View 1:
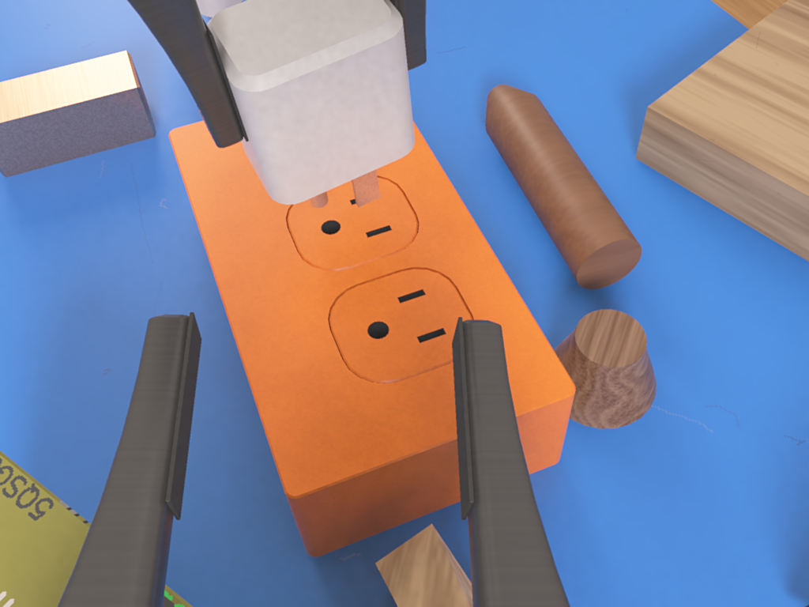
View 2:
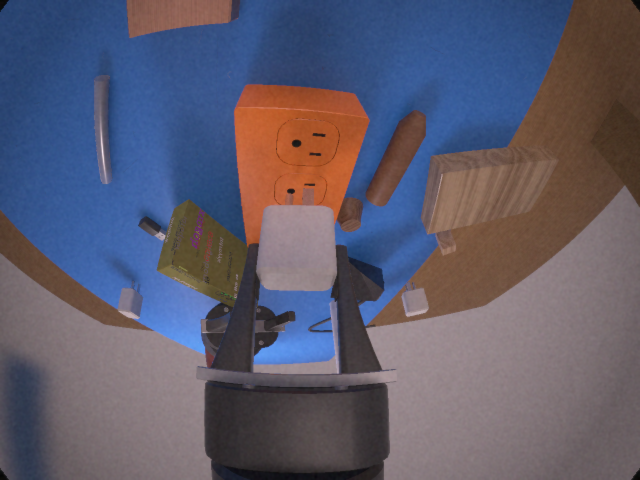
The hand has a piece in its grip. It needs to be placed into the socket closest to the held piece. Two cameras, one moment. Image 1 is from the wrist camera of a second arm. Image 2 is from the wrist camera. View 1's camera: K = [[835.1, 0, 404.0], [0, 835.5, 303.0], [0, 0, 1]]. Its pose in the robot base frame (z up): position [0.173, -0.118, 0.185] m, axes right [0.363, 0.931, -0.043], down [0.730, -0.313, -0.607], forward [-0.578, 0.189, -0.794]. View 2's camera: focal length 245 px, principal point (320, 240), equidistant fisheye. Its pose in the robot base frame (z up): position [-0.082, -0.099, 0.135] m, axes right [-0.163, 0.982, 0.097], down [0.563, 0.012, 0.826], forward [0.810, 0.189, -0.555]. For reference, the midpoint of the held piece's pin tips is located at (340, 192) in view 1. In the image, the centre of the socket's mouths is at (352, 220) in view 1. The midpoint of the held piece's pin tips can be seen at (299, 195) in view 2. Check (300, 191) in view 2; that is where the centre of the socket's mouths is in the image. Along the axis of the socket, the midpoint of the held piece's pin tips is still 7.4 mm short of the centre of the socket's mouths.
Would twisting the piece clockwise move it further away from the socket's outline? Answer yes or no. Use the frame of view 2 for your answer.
No
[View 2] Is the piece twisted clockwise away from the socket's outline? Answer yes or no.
No
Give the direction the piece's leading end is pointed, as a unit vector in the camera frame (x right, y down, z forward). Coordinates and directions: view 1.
[0.08, 0.54, 0.84]
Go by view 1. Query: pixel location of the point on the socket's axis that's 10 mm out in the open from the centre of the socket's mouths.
(348, 193)
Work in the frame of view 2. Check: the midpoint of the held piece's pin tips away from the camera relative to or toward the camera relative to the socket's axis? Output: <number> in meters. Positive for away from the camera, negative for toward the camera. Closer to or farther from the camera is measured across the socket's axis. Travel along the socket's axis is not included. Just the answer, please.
-0.0038
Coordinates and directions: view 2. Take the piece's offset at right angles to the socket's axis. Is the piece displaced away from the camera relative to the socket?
No
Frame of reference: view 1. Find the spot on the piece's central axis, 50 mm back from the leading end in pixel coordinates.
(304, 36)
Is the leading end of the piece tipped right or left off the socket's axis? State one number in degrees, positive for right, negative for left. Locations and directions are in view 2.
4
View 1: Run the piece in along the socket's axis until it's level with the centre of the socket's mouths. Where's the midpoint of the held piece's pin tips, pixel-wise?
(343, 212)
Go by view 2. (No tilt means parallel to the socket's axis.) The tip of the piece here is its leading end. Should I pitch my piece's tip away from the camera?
Yes.
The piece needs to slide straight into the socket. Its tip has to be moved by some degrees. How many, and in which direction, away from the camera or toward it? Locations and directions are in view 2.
3 degrees, away from the camera.
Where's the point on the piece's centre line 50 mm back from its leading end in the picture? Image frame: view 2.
(296, 273)
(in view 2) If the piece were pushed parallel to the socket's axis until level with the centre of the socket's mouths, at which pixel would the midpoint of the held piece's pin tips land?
(298, 187)
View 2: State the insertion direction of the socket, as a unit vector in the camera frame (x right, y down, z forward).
[-0.10, -0.83, 0.55]
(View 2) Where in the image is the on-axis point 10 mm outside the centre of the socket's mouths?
(301, 203)
